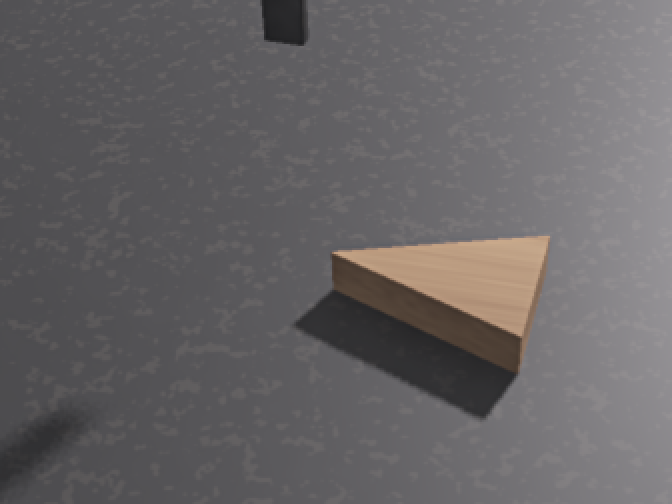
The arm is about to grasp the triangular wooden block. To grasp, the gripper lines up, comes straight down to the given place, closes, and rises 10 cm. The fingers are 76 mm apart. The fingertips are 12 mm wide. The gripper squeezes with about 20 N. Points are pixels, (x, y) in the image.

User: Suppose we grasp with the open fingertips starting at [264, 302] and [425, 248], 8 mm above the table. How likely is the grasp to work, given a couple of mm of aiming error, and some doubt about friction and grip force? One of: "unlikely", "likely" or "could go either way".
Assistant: could go either way
